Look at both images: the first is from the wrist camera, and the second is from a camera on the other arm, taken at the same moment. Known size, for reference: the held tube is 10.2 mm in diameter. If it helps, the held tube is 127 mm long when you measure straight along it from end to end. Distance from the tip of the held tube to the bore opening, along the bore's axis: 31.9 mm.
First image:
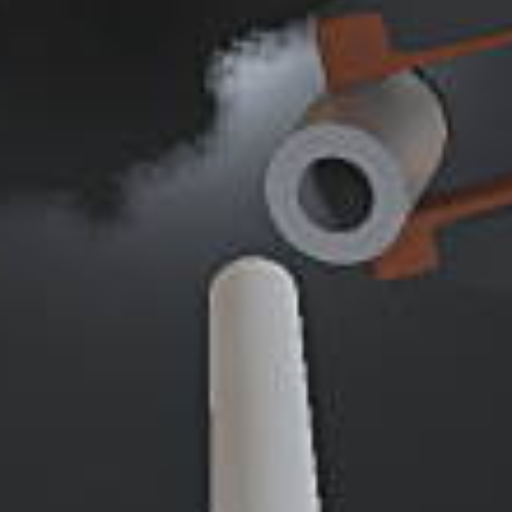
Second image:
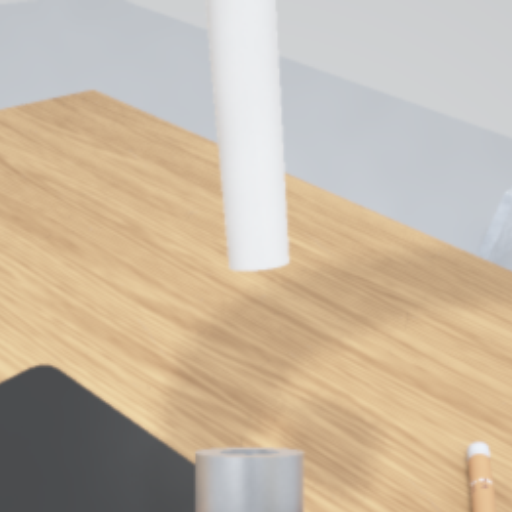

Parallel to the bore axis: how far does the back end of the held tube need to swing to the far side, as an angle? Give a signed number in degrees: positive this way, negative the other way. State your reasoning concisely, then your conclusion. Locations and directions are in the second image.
If it were straight, the held tube would be seen about 100° from end-on
It's seen about 81° from end-on
Its back end leans 100 - 81 = 19° to the near side, so its tip points to the far side
Final answer: 19
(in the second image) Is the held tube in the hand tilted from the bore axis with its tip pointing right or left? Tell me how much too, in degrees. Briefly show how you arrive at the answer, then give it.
Tip at (258, 264)
30 mm back along its center line: (244, 61)
If it were straight, that would be at (259, 77)
The difference has a component of 14.8 px left
At about 6.35 px/mm, that's 14.8 / 6.35 = 2.3 mm
Its back end leans asin(2.3 / 30) = 4° that way, so its tip points right
Final answer: right, 4°
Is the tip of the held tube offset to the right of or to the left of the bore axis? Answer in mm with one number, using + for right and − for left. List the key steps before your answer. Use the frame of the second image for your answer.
Tip at (258, 264), bore at (249, 452)
Gap along the axis ≈ 31.9 mm
Pushed straight in, it lands at (258, 451)
Its miss has a component of 9.1 px right
Scale that way ≈ 5.72 px/mm
Offset = 9.1 / 5.72 = 1.6 mm
Final answer: 1.6
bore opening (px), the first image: (335, 195)
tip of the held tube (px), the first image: (252, 298)
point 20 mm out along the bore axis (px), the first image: (289, 264)
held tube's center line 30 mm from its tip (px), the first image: (261, 444)
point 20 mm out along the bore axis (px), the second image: (249, 335)
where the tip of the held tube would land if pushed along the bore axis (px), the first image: (329, 184)
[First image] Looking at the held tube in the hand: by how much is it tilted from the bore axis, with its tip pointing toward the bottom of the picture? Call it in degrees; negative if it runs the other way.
0
